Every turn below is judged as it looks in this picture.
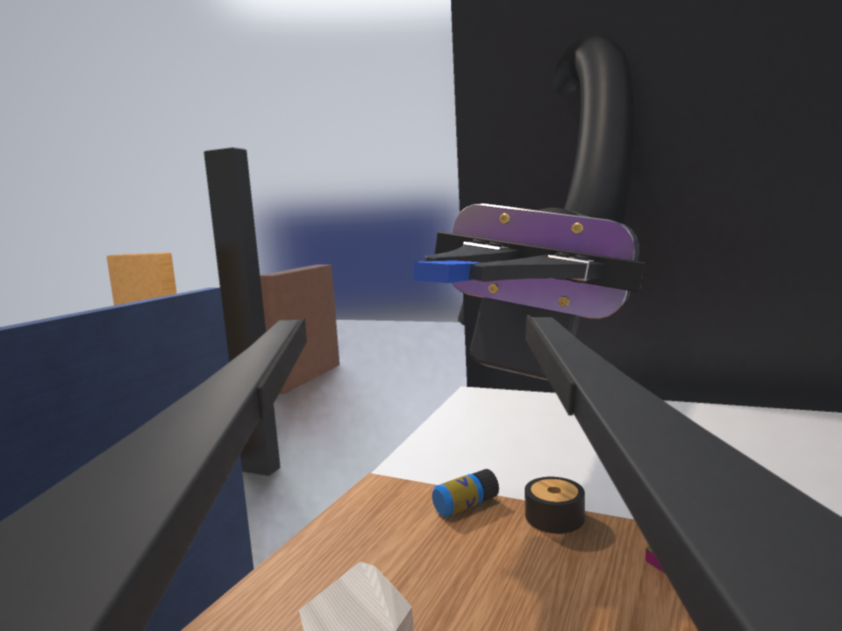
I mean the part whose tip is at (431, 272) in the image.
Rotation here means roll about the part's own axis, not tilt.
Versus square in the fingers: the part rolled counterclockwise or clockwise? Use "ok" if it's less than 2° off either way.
Counterclockwise
